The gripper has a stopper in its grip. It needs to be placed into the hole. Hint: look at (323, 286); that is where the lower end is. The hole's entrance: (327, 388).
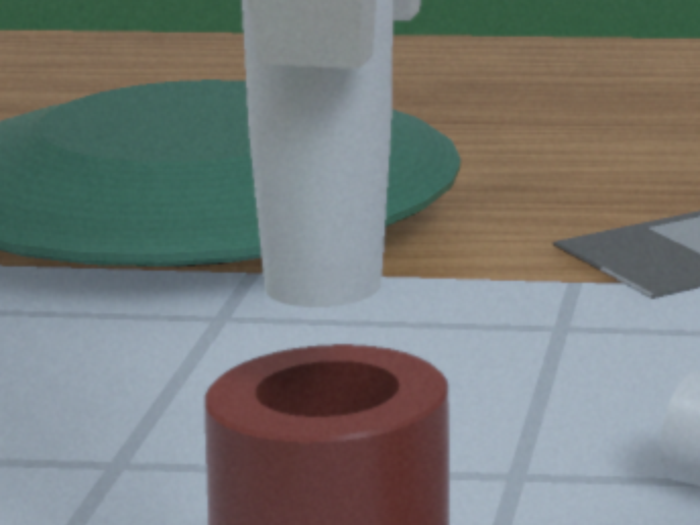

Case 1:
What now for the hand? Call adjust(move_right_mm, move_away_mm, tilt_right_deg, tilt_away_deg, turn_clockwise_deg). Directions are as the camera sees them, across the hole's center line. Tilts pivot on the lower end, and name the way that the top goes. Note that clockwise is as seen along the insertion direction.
adjust(0.2, -0.1, 0, 0, 0)
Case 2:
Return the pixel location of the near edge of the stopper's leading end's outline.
(323, 307)
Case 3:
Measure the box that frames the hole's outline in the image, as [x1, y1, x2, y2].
[255, 360, 399, 417]
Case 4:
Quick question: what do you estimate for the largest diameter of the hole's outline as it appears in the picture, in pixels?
144
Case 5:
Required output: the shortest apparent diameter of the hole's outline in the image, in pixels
55
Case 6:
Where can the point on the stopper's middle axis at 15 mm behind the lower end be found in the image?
(320, 143)
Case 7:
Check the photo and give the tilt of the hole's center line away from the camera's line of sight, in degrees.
67
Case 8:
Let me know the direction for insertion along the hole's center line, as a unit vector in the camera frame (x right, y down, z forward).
[-0.03, 0.97, 0.22]
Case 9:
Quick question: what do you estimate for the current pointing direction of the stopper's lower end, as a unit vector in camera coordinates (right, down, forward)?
[-0.03, 0.97, 0.22]
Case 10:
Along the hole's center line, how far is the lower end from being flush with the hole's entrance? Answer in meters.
0.0109 m
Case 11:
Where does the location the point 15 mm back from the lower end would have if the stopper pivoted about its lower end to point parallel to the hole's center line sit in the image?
(320, 143)
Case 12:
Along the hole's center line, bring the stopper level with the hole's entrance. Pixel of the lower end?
(325, 388)
